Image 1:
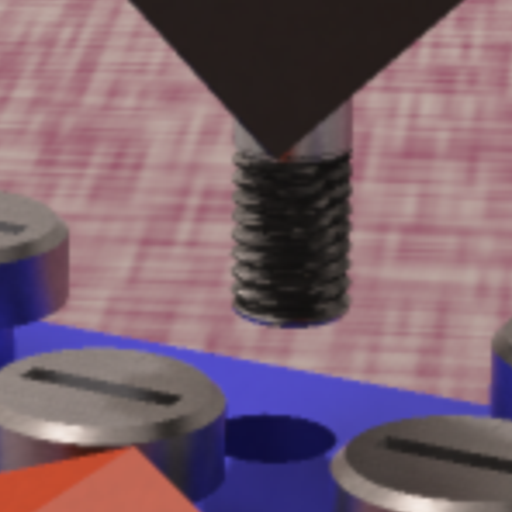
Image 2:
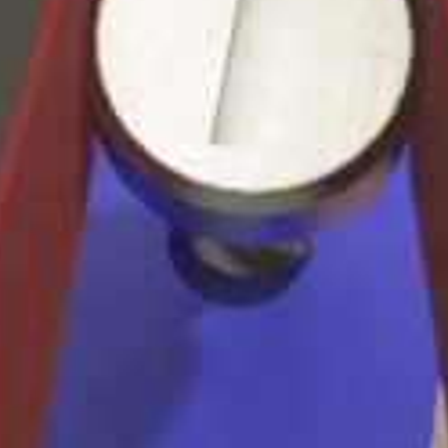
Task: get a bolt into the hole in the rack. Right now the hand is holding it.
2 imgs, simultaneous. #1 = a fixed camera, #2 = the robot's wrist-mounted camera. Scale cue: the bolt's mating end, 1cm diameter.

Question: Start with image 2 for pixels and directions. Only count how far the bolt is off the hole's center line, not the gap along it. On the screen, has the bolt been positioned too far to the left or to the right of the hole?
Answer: It has been positioned too far to the right.
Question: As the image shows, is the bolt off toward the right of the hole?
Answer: Yes
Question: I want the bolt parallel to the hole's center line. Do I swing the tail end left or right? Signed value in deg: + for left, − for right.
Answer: 0
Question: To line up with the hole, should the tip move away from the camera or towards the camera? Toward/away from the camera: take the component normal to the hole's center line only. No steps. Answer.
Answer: away
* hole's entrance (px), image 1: [269, 438]
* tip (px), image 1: [290, 309]
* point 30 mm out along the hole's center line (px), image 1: [273, 91]
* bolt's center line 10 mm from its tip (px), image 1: [291, 193]
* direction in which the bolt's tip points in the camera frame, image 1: [0.02, 0.97, 0.26]
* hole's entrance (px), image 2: [239, 231]
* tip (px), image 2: [250, 206]
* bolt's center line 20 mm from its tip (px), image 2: [252, 107]
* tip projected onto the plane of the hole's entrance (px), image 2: [249, 251]
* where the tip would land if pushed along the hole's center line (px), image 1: [289, 436]
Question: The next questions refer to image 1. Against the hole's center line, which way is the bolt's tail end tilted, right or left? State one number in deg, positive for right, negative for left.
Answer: 0
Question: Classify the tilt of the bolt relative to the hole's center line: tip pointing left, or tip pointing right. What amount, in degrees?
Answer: 0°
